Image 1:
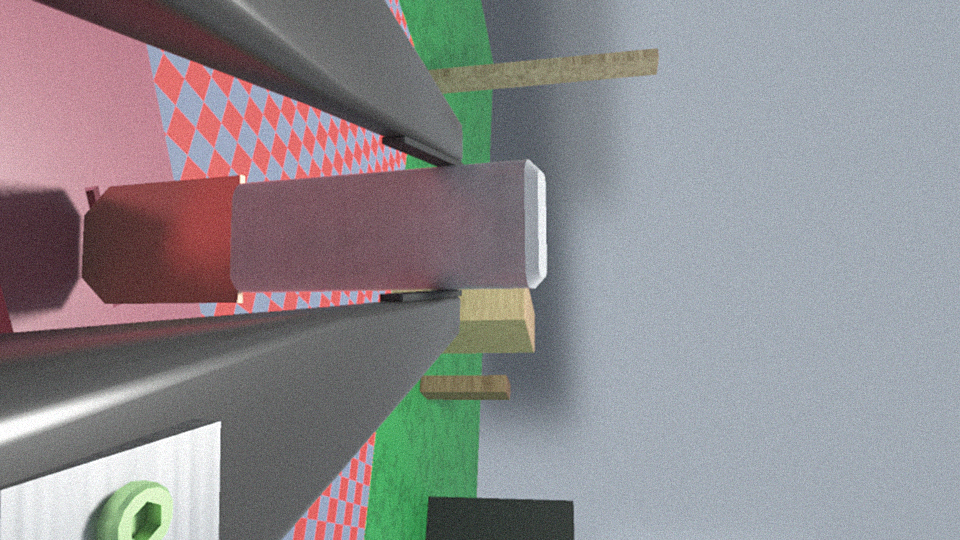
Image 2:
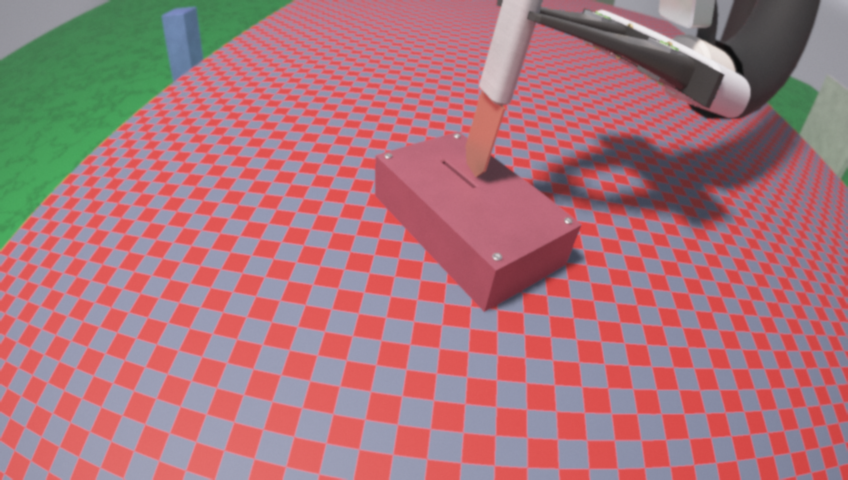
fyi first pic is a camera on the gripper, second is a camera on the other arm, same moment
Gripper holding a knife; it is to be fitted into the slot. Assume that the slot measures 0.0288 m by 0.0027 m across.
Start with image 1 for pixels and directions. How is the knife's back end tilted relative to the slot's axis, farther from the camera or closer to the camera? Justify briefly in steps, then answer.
If it were straight, the knife would be seen about 48° from end-on
It's seen about 40° from end-on
Its back end leans 48 - 40 = 8° closer to the camera, so its leading end points farther from the camera
So: Closer

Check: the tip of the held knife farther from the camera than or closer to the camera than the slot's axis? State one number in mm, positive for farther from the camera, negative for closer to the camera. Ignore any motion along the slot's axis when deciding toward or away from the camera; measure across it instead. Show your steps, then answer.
Image 1: leading end at [83, 246], slot at [105, 247]
Image 2: leading end at [471, 170], slot at [458, 172]
Let g be the gap along the axis, d the offset away from image 1's camera, and s the offset downward in image 1
s ≈ -0.5 mm
In image 1 it looks -4.4 mm out along the axis: 0.76 g + 0.66 d = -4.4
In image 2 it looks 2.7 mm out along the axis: 0.83 g - 0.29 d + 0.47 s = 2.7
Solving: g = 0.9 mm, d = -7.7 mm
So: -7.7

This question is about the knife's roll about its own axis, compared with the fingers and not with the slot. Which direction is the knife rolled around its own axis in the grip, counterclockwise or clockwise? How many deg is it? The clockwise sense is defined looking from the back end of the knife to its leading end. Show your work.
Across its leading end, its midline runs from [82, 277] to [85, 215]
Square in the fingers, that would run from [84, 277] to [83, 215]
So it's rolled about 3° clockwise
So: 3° clockwise

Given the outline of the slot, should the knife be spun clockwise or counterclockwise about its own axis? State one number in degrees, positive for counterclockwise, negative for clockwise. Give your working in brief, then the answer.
Across its leading end, its midline runs from [82, 277] to [85, 215]
Matched to the slot, that would run from [92, 276] to [75, 215]
So it's rolled about 19° clockwise
So: 19

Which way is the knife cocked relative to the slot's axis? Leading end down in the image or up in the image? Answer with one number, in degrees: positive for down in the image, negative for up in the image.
0

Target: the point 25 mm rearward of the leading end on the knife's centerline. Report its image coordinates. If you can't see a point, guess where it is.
[167, 242]

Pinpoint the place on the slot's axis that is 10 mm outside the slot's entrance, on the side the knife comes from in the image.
[141, 245]

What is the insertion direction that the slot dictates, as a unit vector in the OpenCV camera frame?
[-0.98, 0.04, 0.17]

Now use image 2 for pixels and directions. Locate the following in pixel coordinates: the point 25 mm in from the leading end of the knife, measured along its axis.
[483, 130]

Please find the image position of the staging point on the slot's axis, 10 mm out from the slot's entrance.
[460, 157]

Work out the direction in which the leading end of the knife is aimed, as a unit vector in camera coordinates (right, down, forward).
[-0.21, 0.75, 0.62]

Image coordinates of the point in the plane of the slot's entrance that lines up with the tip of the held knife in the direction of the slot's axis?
[471, 171]

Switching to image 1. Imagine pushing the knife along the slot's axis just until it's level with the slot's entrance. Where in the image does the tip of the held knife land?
[80, 246]

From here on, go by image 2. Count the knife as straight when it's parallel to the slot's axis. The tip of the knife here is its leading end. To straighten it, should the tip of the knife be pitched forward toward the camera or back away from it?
The tip should be pitched back away from the camera.
